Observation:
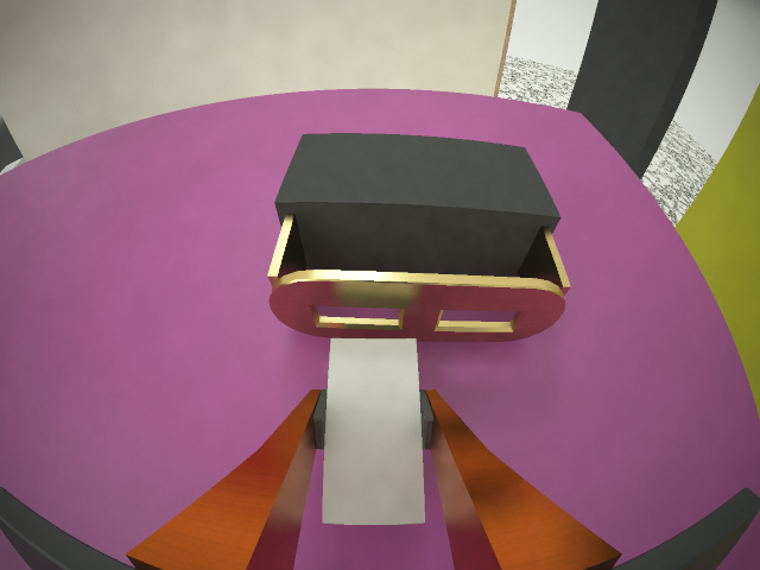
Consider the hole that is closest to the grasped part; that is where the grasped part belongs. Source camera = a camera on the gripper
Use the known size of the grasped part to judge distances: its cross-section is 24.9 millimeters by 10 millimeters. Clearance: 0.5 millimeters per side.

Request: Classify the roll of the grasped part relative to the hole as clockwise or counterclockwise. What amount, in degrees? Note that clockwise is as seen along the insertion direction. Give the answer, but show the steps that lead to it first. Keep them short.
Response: Across its tip, its midline runs from x=332, y=344 to x=414, y=345
Matched to the hole, that would run from x=332, y=344 to x=414, y=345
So it's rolled about 0°
Answer: 0°
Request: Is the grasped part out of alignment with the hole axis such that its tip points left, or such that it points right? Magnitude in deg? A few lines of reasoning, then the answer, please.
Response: Tip at x=373, y=345
50 mm back along its center line: x=373, y=516
If it were straight, that would be at x=366, y=516
The difference has a component of 7.4 px right
At about 3.93 px/mm, that's 7.4 / 3.93 = 1.9 mm
Its tail end leans asin(1.9 / 50) = 2° that way, so its tip points left
Answer: 2° left
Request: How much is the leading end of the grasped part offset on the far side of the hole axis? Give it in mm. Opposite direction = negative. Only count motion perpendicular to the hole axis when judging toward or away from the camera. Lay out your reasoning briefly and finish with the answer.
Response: Tip at x=373, y=345, hole at x=357, y=318
Gap along the axis ≈ 8.0 mm
Pushed straight in, it lands at x=374, y=322
Its miss has a component of 2.8 px farther from the camera
Scale that way ≈ 1.57 px/mm
Offset = 2.8 / 1.57 = 1.8 mm
Answer: 1.8
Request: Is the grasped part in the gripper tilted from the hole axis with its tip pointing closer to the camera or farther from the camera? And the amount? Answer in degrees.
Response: 0°
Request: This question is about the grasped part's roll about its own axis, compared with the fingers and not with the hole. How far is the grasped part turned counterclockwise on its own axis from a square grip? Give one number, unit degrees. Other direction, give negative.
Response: 0
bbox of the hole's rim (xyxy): [313, 307, 400, 328]
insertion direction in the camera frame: [0.03, -0.81, 0.58]
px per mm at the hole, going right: 3.2
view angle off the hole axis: 60°
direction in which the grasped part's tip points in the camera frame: [-0.01, -0.81, 0.59]
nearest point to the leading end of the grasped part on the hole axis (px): x=355, y=341
